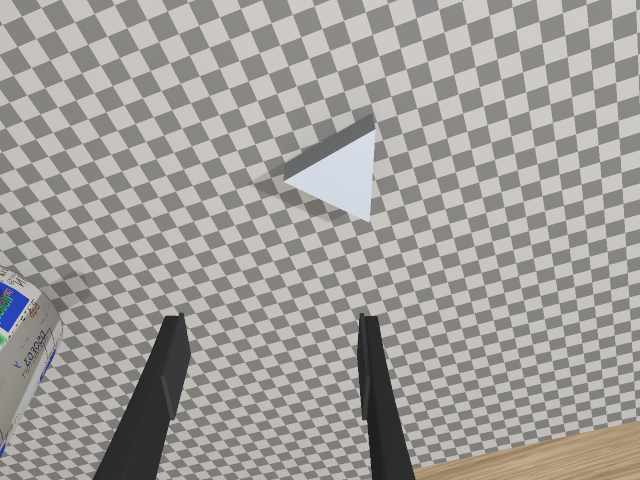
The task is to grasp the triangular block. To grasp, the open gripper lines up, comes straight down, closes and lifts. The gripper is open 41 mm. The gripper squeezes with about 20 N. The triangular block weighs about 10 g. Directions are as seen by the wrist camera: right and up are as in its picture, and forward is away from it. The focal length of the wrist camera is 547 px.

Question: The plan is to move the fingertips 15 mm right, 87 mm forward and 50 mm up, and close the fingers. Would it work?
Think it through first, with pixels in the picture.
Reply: Open fingertips: (277, 171) and (379, 171)
Their height above the table: 10 mm
Way in: clear.
The fingers overlap it by 6 mm from their tips.
Width at the pads: 34 mm
Once gripped, the pads press on it head-on.
Weight: about 10 g
Center of mass: (341, 170), 5 mm horizontally from the middle of where it's gripped
The pads can hold that.
Answer: Yes
